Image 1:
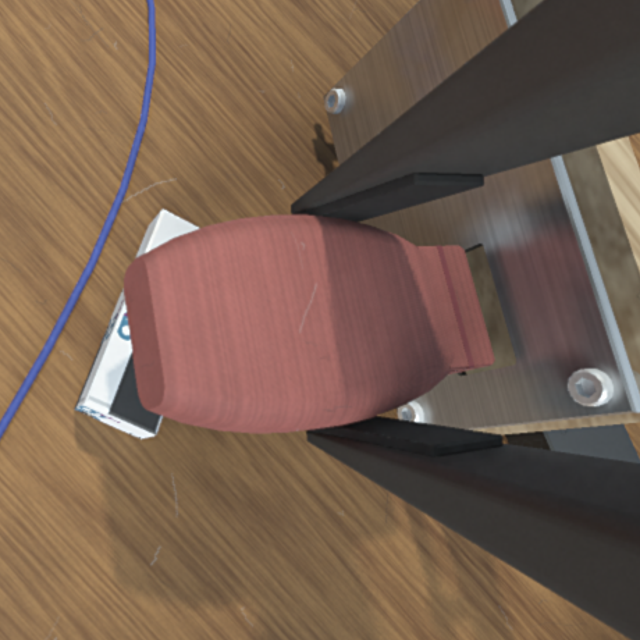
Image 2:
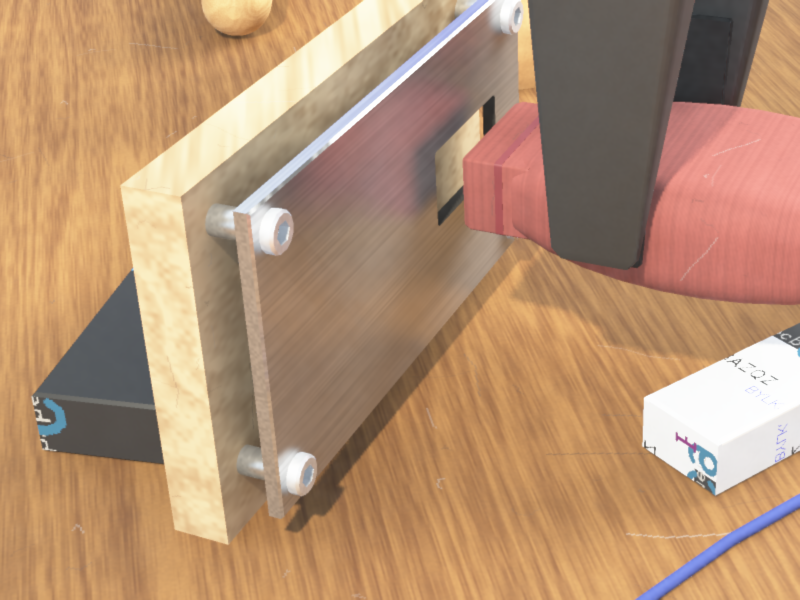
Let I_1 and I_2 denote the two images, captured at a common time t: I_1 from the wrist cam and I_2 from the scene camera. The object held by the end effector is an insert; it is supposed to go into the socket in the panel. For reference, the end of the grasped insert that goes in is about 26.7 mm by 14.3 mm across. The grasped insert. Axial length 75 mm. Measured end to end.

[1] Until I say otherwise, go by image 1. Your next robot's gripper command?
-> It's lined up and straight, so guide it straight in.
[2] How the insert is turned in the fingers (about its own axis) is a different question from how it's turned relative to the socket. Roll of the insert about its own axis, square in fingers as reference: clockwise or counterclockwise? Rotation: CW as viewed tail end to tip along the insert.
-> Counterclockwise
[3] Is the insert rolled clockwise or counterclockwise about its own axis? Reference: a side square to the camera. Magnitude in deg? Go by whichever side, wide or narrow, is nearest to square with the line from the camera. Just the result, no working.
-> Counterclockwise, 13°
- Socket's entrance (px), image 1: (469, 311)
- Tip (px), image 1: (453, 312)
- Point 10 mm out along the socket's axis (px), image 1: (435, 313)
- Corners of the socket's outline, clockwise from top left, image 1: (428, 265), (482, 242), (517, 364), (458, 376)
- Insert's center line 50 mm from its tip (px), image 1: (259, 325)
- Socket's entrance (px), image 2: (467, 159)
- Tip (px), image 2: (491, 163)
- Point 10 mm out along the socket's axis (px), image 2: (516, 167)
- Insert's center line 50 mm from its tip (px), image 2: (757, 205)
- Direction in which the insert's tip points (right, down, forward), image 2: [-0.90, -0.18, 0.40]
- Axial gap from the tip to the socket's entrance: 4.9 mm
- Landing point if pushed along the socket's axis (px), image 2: (467, 159)
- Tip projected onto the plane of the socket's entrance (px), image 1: (469, 311)
